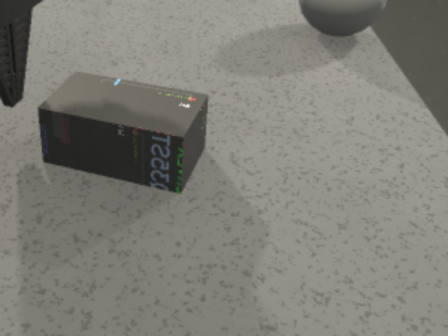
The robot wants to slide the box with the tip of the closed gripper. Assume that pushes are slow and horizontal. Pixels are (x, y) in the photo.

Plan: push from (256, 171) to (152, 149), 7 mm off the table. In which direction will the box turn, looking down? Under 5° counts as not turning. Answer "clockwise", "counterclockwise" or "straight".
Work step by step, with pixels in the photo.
In the photo, it goes mostly left.
The center of mass is at (124, 128). Projected to the push's height, it's at (125, 143).
The push's line passes through the center of mass.
Pushing left, through the center of mass, slides it with almost no turn.
Answer: straight
